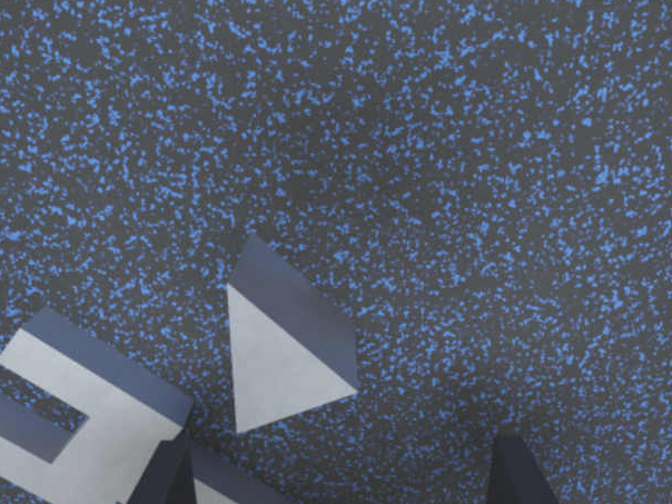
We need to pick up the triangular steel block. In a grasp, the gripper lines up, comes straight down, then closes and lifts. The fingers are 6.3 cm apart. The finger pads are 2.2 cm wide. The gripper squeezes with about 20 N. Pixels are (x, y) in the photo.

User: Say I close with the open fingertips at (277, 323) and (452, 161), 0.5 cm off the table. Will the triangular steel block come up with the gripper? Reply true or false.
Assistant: false
